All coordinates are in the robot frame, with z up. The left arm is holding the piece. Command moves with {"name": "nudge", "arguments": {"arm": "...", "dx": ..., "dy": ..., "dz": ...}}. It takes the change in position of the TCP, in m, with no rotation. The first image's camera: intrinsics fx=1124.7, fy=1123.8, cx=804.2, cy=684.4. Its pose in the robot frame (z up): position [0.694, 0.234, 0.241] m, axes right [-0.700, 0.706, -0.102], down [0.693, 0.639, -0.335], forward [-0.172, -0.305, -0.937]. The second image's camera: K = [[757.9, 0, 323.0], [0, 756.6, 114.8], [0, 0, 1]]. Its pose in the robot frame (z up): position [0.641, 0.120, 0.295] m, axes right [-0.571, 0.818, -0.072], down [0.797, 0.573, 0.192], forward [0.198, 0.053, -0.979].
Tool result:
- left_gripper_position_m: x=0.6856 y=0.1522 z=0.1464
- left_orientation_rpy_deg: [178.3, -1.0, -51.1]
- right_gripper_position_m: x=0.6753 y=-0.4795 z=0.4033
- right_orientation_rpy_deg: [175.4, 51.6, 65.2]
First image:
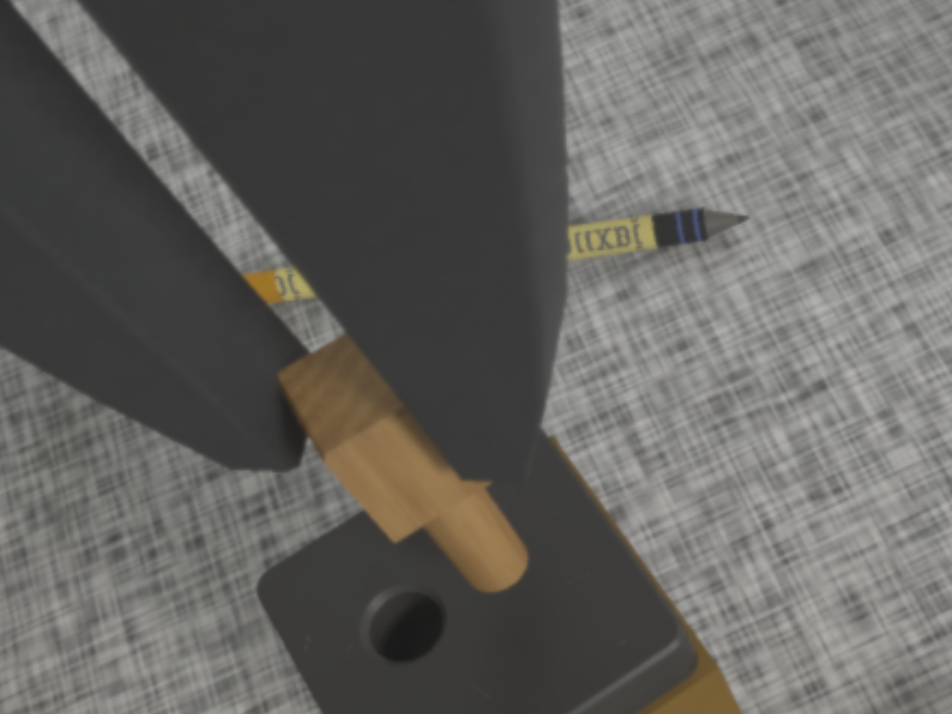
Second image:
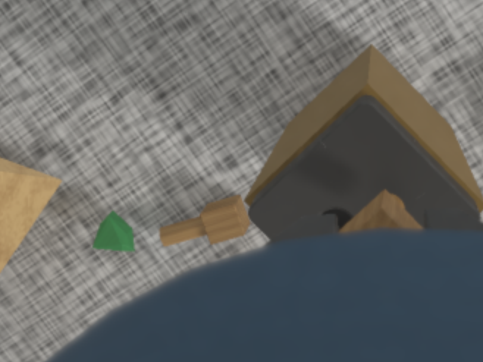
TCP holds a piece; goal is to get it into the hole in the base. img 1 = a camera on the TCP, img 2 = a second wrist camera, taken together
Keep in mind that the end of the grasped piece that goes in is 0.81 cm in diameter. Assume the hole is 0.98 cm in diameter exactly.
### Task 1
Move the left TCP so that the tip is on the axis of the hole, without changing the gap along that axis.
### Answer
{"name": "nudge", "arguments": {"arm": "left", "dx": 0.0134, "dy": -0.0065, "dz": 0.0000}}

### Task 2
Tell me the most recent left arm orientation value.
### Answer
[178.3, -1.0, -51.1]
